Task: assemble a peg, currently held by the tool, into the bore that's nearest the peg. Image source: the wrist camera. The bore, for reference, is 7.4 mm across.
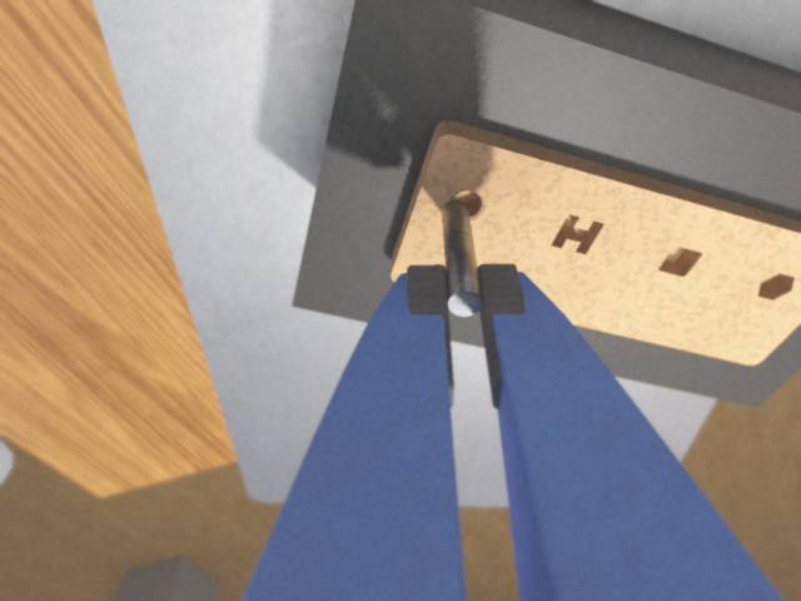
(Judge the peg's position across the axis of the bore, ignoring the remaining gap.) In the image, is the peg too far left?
Yes
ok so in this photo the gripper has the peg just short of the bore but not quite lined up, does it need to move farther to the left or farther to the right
farther to the right
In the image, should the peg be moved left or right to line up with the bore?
Right
